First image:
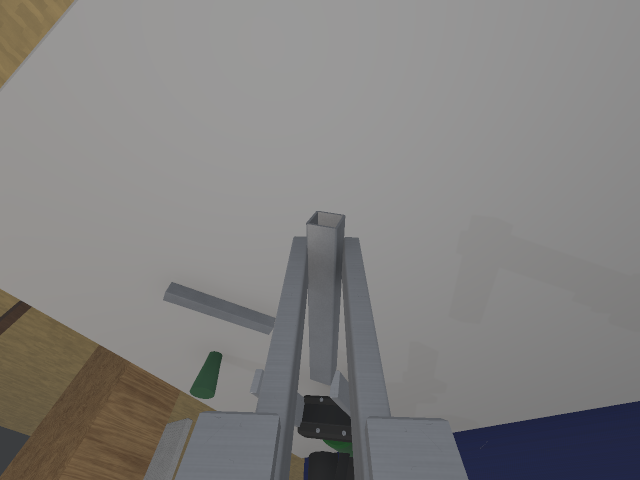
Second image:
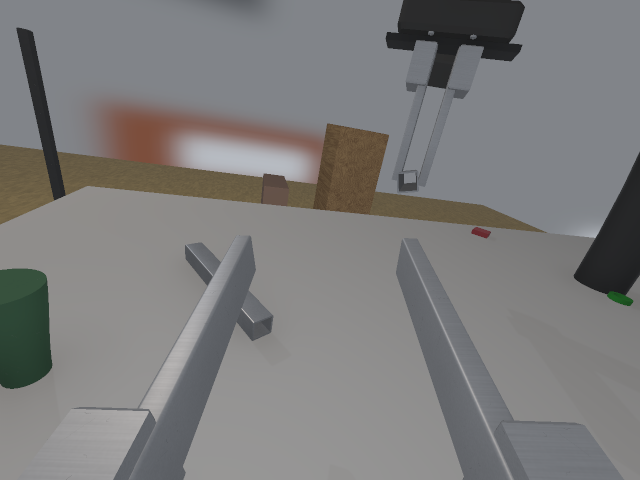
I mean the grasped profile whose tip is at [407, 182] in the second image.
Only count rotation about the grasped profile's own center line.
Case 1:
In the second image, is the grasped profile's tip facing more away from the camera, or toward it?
toward
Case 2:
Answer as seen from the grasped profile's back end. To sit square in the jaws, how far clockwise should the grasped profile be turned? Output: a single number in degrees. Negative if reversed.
-18
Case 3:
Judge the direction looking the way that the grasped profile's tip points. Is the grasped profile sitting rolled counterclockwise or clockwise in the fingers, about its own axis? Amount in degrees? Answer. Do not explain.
clockwise, 18°
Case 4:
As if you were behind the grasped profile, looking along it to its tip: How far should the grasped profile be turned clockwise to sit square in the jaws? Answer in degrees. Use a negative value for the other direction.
-18
